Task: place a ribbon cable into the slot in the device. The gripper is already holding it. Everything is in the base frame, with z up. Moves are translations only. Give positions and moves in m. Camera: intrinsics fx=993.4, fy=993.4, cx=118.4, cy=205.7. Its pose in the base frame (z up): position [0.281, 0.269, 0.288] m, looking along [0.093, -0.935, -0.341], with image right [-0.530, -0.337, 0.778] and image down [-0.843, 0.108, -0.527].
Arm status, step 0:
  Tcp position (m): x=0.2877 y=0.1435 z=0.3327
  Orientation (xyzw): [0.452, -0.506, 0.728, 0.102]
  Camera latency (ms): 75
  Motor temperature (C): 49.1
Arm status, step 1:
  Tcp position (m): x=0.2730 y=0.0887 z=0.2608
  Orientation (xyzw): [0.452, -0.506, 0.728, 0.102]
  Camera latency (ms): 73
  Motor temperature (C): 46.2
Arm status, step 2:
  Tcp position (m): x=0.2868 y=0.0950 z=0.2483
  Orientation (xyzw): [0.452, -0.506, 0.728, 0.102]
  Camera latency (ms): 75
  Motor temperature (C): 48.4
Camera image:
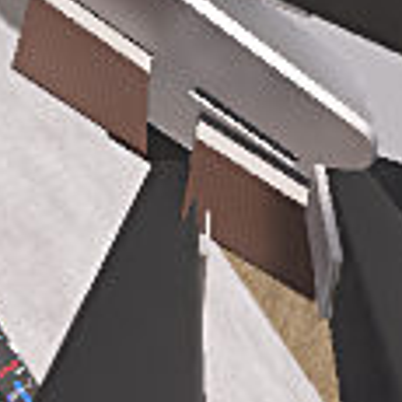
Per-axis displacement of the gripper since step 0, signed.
x=-0.0009 y=-0.0485 z=-0.0844
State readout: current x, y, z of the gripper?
x=0.2868 y=0.0950 z=0.2483
